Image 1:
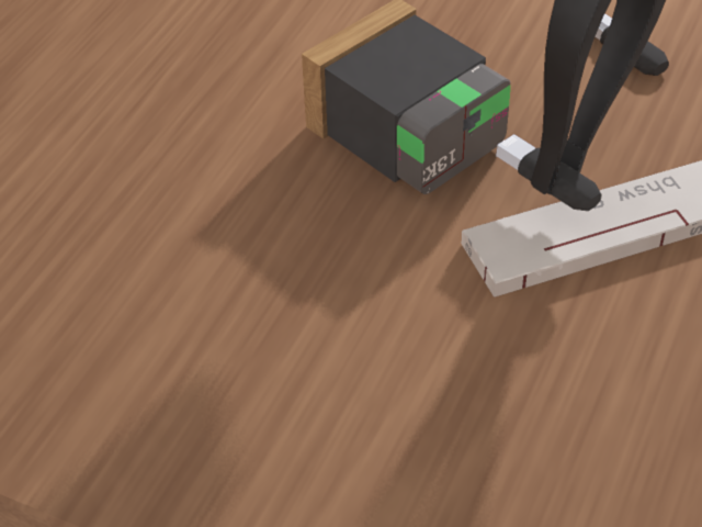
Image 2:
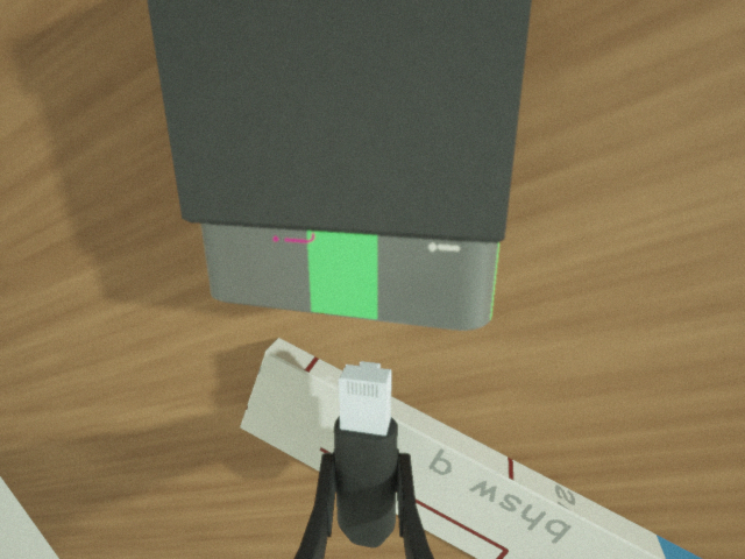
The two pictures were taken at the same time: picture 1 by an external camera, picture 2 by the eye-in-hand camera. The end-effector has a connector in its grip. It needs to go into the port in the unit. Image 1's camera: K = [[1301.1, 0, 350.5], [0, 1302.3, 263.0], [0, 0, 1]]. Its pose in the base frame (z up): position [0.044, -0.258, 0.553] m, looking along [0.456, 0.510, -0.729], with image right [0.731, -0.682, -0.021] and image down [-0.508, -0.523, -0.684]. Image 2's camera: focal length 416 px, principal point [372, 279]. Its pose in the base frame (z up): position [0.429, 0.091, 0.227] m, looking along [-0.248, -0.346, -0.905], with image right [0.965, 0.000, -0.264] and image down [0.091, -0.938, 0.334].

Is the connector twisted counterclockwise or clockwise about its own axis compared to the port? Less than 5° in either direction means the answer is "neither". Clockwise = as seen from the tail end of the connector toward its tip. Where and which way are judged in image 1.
neither
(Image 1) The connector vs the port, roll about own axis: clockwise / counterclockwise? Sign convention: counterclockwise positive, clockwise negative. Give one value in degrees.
-3.5
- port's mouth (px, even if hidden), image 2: [361, 296]
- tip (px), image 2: [365, 373]
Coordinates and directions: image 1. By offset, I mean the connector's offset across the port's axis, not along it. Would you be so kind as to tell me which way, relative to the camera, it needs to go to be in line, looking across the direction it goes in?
Toward the camera
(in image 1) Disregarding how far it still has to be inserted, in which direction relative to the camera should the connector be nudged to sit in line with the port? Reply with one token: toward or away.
toward
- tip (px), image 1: [504, 145]
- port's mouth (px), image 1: [472, 120]
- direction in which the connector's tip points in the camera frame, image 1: [-0.68, -0.52, 0.51]
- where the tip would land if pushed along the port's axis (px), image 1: [471, 123]
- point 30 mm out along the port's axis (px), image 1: [519, 150]
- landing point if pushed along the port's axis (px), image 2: [364, 292]
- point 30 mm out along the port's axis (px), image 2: [363, 409]
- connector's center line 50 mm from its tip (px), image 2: [366, 524]
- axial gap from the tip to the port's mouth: 21 mm
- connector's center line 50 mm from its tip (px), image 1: [587, 198]
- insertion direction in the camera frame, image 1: [-0.68, -0.52, 0.51]
